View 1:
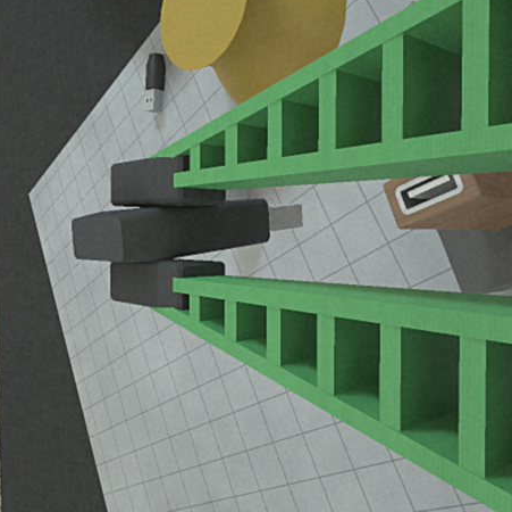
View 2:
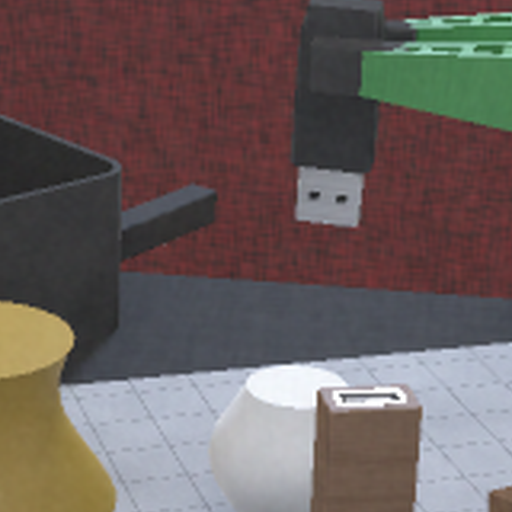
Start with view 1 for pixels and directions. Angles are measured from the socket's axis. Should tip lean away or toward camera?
toward

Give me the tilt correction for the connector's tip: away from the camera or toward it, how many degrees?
Toward the camera, 3°

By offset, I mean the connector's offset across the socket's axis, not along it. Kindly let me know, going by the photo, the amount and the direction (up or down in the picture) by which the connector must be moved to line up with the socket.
Up, 7.3 mm

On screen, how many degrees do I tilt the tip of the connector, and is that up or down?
5°, down

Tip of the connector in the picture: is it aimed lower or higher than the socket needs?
higher

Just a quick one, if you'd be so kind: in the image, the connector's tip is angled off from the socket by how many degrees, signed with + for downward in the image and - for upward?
-5°

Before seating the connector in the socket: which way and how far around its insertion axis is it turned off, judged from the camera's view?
clockwise 21°

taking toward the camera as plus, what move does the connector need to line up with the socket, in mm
+9.2 mm

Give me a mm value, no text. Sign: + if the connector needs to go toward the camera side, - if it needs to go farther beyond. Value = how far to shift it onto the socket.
9.2
